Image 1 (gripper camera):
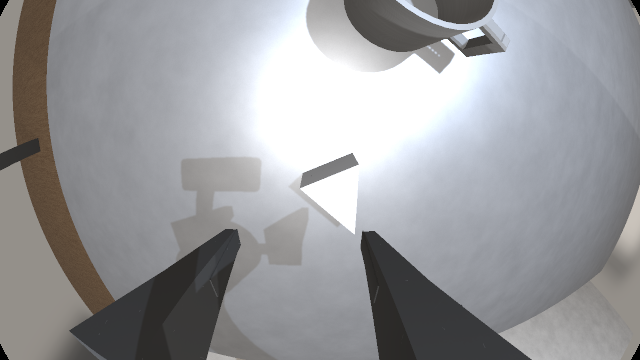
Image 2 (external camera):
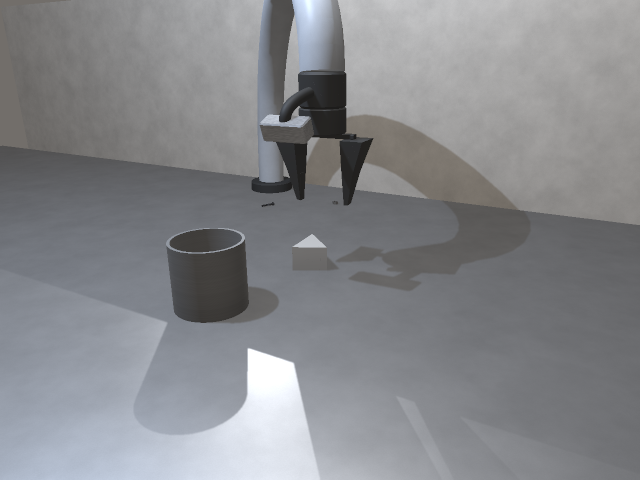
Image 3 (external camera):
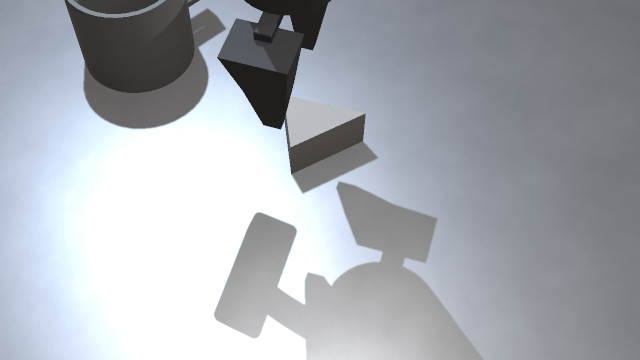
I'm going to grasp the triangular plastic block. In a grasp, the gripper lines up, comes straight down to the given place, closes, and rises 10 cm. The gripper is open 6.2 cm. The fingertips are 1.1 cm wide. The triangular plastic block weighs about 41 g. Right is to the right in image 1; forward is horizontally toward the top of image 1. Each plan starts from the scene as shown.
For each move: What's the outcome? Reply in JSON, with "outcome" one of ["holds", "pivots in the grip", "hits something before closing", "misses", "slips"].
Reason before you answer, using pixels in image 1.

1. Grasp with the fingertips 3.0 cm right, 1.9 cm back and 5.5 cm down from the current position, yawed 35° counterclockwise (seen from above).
Open fingertips: (312, 235) and (381, 194)
Their height above the table: 4.3 cm
Way in: clear.
Between the pads: nothing. They close 0.9 cm short of it.
Answer: {"outcome": "misses"}

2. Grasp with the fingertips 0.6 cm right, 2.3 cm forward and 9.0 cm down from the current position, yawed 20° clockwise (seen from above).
Open fingertips: (278, 137) and (348, 161)
Their height above the table: 0.7 cm
Way in: a finger hits the triangular plastic block at (356, 166).
Answer: {"outcome": "hits something before closing"}

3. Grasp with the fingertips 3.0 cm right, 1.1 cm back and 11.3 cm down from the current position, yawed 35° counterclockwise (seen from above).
Open fingertips: (314, 194) and (367, 160)
Their height above the table: -1.6 cm
Way in: a finger hits the table at (368, 160).
Answer: {"outcome": "hits something before closing"}
